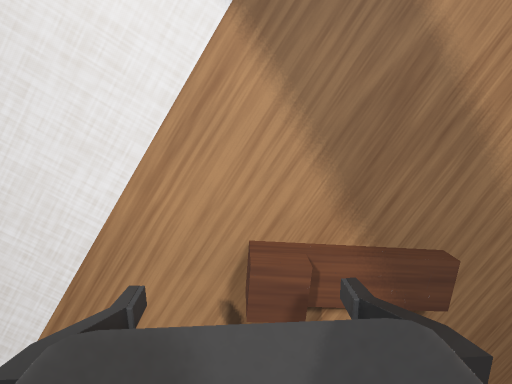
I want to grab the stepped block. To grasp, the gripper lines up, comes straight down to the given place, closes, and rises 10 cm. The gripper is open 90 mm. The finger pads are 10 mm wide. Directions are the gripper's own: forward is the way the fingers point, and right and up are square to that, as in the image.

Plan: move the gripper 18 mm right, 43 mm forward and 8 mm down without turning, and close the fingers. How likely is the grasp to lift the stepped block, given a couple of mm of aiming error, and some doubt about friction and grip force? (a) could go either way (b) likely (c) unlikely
b
